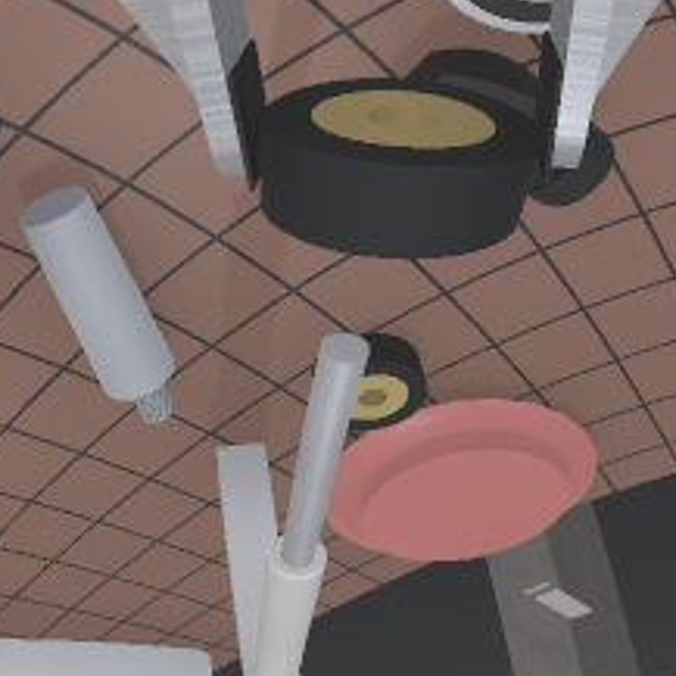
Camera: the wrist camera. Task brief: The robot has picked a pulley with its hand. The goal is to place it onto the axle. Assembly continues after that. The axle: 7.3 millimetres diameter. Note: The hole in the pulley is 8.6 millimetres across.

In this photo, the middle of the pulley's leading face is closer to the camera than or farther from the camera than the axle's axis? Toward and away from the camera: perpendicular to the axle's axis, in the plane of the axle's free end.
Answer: farther
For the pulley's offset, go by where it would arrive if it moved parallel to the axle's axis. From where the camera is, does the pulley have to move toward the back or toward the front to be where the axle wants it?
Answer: front
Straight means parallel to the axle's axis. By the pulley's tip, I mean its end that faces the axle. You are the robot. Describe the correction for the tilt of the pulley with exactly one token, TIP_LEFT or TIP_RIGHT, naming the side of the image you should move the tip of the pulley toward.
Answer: TIP_LEFT
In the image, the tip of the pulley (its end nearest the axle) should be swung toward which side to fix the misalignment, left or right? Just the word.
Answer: left
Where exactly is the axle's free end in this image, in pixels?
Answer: [345, 347]
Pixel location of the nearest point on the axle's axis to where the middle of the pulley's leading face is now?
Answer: [379, 225]
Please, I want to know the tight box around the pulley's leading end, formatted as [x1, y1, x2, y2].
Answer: [260, 158, 517, 262]
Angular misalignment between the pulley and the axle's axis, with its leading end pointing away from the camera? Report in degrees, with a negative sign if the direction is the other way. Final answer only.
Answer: -2
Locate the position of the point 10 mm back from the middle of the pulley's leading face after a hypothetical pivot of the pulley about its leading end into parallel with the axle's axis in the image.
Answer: [409, 148]
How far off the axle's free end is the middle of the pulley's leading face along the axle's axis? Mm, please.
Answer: 25 mm
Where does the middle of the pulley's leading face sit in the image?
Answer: [390, 204]
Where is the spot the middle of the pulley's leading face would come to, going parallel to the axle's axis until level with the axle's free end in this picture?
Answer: [355, 324]
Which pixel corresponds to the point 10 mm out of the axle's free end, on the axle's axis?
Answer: [357, 301]
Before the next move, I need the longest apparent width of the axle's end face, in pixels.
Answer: 49
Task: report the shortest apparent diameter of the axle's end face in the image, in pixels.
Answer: 29
